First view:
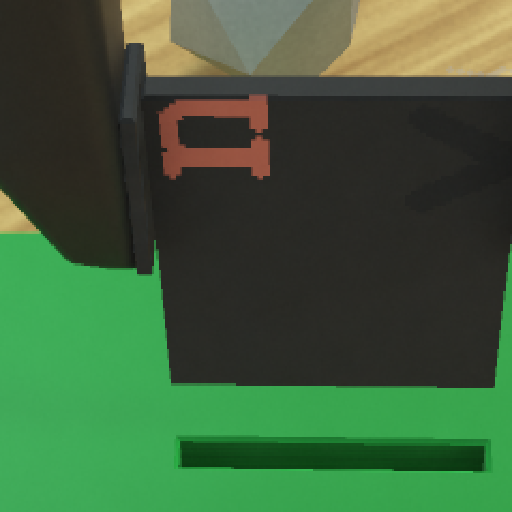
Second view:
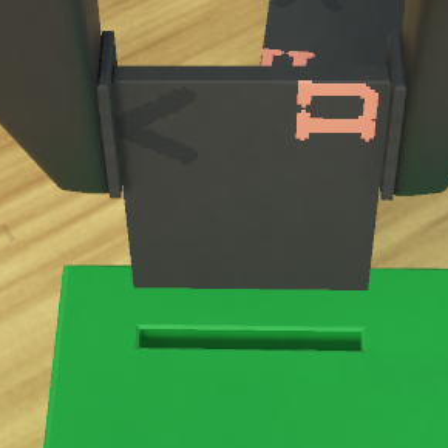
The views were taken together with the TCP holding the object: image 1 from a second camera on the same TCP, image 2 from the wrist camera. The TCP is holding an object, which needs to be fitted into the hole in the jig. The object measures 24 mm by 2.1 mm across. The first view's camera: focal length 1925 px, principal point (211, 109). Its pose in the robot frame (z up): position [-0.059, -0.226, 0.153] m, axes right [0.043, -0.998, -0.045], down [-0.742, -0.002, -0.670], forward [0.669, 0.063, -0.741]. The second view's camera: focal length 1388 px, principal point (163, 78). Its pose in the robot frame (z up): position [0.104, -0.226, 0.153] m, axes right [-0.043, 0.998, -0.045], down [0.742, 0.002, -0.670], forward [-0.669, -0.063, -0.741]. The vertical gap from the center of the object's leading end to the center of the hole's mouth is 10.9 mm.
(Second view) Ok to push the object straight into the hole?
Yes. It's lined up and straight, so push it straight in.

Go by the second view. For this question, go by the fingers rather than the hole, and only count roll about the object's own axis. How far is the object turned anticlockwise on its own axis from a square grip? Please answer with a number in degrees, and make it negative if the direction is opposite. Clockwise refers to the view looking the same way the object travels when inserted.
0
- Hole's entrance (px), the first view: (331, 454)
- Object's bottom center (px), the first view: (331, 375)
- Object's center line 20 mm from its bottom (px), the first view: (332, 207)
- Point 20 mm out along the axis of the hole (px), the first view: (332, 303)
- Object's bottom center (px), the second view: (250, 281)
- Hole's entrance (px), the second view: (250, 337)
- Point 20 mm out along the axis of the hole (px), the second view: (250, 229)
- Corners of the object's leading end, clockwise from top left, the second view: (134, 271), (366, 274), (367, 291), (133, 288)
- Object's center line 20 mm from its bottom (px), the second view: (250, 160)
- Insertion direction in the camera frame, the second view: [0.05, 0.67, 0.74]
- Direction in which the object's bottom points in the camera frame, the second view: [0.05, 0.67, 0.74]
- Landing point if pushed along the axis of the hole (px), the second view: (250, 337)
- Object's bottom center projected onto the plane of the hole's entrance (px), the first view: (331, 454)
